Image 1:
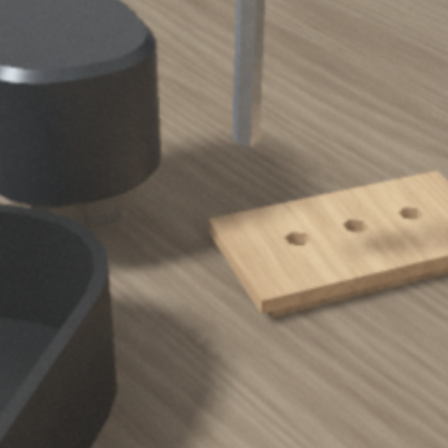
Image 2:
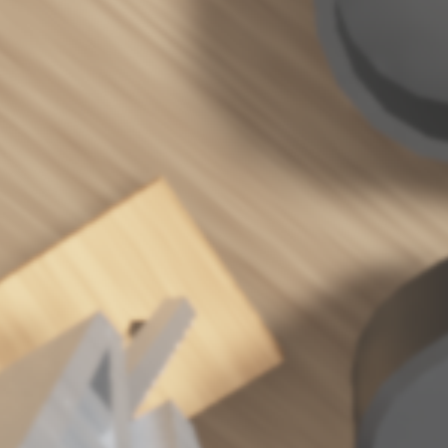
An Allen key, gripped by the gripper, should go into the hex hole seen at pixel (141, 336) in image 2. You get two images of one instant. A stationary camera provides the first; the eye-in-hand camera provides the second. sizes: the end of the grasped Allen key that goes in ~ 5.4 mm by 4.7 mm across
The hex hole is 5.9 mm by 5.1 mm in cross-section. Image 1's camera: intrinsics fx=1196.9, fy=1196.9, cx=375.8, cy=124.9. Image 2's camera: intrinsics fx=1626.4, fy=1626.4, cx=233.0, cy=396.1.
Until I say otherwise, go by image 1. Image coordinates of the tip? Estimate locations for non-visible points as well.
(245, 140)
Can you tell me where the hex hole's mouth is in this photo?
(298, 238)
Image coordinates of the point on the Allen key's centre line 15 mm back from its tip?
(248, 77)
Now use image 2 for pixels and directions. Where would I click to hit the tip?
(177, 314)
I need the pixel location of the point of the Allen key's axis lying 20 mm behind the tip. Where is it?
(152, 349)
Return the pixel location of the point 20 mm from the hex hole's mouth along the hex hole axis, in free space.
(127, 386)
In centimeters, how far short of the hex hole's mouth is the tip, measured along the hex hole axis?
3.20 cm
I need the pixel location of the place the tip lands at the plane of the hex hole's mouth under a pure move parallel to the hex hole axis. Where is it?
(195, 241)
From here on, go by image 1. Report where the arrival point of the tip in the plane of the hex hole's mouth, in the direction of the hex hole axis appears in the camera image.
(246, 272)
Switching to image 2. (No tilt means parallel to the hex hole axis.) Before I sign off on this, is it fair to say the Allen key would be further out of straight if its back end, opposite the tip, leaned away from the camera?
No
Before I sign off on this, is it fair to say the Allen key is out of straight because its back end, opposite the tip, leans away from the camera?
No
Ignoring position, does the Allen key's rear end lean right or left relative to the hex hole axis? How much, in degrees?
5° left
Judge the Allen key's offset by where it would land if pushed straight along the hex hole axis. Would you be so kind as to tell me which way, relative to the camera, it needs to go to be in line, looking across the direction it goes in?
Away from the camera
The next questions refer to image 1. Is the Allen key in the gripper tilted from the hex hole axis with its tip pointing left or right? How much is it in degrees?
2° left
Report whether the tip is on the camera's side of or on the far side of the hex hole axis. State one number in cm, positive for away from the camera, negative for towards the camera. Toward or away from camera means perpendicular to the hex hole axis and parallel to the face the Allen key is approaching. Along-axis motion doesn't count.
-1.30
